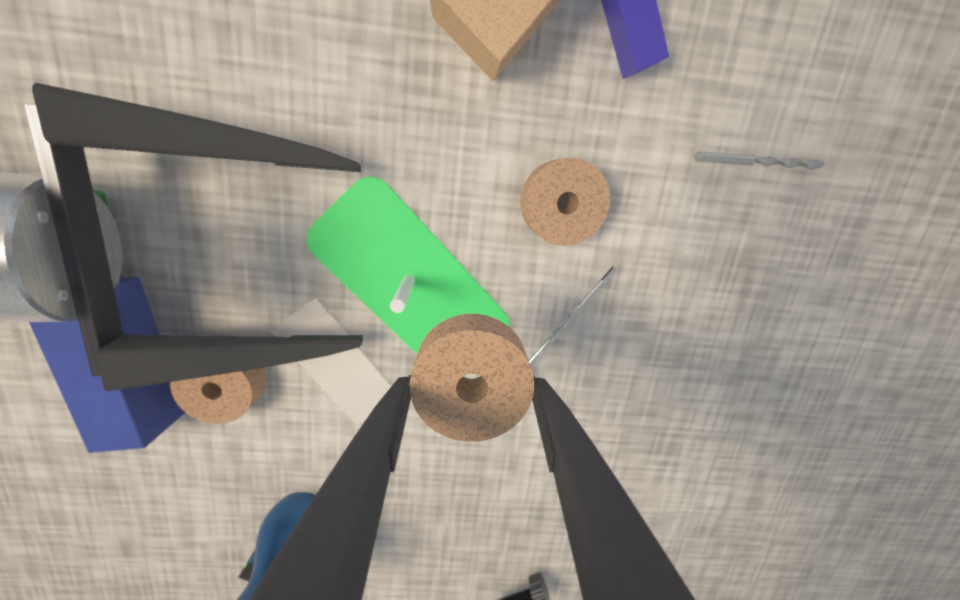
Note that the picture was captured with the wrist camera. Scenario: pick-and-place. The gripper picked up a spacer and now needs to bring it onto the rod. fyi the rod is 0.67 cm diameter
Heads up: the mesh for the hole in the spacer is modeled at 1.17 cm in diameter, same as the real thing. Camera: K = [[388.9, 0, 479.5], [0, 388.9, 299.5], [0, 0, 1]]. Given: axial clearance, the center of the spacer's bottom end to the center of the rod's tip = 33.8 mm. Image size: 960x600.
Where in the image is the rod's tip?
(397, 306)
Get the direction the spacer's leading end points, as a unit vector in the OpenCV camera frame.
[-0.03, -0.28, 0.96]
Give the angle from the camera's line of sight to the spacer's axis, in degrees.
26
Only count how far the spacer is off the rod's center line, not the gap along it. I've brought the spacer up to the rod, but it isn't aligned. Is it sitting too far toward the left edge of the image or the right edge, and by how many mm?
The right edge, 36.1 mm
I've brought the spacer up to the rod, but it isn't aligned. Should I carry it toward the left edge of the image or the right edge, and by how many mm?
The left edge, 36.1 mm
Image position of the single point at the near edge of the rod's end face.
(398, 299)
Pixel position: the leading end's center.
(471, 365)
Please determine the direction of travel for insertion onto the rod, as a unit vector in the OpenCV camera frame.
[-0.05, -0.31, 0.95]
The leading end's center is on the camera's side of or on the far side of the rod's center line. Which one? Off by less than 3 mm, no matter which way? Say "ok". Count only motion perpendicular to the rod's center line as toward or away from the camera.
Far side
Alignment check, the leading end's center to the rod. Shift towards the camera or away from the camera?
Towards
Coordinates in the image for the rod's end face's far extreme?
(396, 312)
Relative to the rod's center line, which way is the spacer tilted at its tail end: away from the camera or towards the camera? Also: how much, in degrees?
1° towards
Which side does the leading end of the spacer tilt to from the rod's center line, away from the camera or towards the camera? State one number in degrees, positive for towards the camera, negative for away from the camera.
-1
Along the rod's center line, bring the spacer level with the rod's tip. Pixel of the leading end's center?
(469, 333)
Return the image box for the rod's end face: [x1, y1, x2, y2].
[390, 299, 404, 312]
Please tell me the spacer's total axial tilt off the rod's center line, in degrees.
2
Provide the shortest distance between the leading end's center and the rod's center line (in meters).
0.0370
